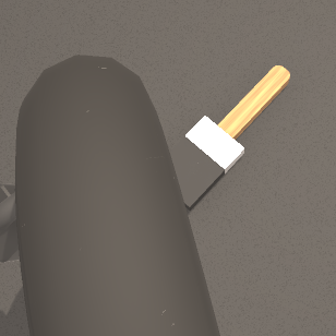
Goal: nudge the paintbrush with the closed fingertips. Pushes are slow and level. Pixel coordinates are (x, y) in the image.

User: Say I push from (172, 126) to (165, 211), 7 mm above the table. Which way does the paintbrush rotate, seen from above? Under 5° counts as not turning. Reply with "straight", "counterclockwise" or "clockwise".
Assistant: counterclockwise
